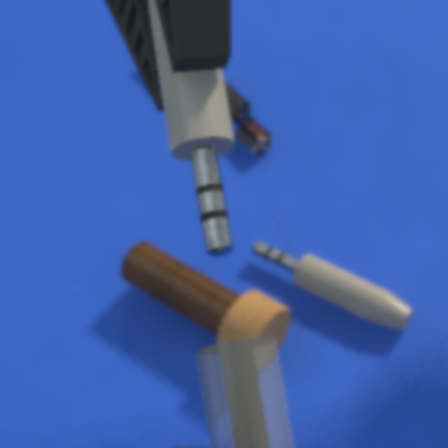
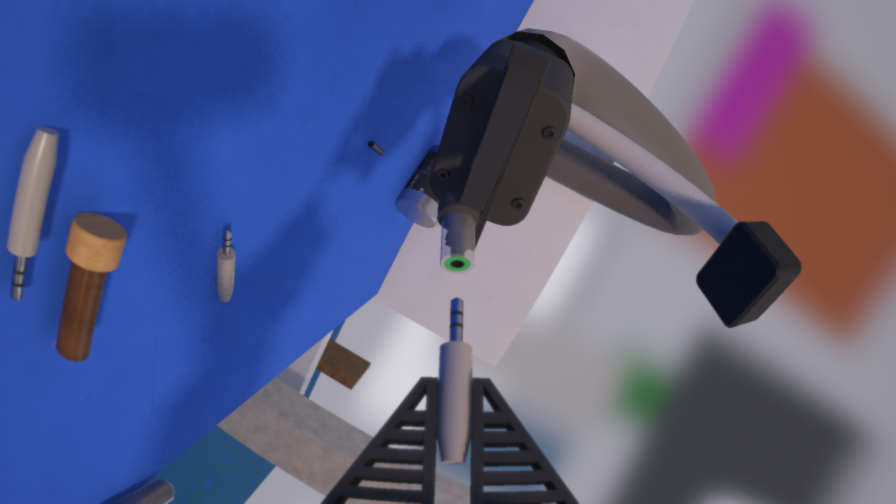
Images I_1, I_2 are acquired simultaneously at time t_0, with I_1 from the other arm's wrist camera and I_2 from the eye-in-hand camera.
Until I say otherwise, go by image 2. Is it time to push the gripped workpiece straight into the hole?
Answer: Yes. It's lined up and straight, so push it straight in.
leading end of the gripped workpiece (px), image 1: [220, 254]
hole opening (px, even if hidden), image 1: [235, 346]
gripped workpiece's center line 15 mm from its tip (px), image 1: [201, 141]
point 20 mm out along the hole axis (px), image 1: [209, 190]
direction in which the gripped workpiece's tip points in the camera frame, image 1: [0.16, 0.94, -0.29]
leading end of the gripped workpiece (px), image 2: [457, 299]
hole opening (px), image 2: [457, 264]
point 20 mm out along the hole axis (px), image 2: [456, 328]
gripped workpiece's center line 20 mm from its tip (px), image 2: [455, 370]
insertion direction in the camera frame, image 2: [0.03, -0.81, 0.59]
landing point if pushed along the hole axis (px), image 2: [457, 264]
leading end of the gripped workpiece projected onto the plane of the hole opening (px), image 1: [235, 346]
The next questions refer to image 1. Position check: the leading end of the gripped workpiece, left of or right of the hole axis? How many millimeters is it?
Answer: 0.0 mm
